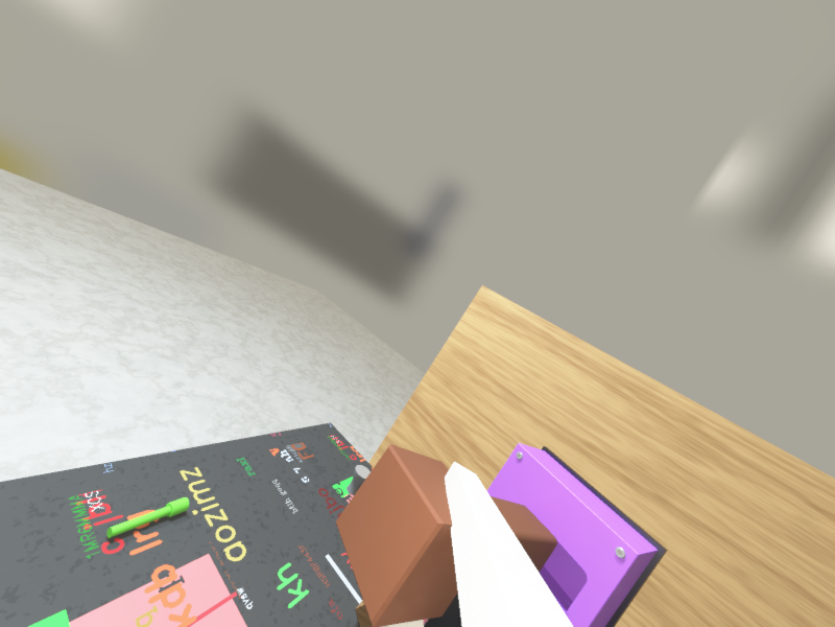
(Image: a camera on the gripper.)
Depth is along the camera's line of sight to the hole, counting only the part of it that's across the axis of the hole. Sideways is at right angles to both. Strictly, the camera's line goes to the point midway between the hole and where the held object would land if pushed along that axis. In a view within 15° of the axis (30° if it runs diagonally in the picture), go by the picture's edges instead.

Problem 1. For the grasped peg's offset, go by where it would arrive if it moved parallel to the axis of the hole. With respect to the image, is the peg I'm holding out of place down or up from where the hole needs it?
up

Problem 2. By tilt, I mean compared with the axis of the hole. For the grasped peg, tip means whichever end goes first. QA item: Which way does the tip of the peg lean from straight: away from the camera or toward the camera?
The tip leans 5° away from the camera.

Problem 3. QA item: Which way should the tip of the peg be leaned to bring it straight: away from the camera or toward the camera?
The tip should be leaned 5° toward the camera.

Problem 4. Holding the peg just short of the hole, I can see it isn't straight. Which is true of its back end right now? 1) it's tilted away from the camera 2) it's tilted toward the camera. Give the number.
2

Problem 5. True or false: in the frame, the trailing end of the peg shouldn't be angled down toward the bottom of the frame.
False

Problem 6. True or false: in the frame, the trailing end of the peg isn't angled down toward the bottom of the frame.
True

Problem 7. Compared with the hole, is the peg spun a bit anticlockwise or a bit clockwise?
anticlockwise

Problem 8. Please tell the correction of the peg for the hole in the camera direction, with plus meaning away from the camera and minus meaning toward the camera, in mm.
-7.9 mm

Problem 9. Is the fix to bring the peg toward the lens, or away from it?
Toward the lens, 7.9 mm.

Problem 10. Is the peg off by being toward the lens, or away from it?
Away from the lens, 7.9 mm.
